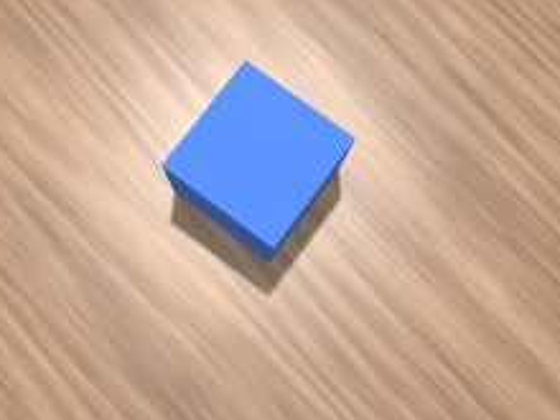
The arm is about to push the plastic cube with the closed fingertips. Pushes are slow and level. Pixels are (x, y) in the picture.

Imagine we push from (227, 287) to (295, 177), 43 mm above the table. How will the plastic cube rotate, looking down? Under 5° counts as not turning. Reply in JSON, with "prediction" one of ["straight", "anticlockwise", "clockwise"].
{"prediction": "anticlockwise"}

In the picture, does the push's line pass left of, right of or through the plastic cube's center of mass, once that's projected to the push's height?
Right of it

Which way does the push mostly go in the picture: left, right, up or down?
up
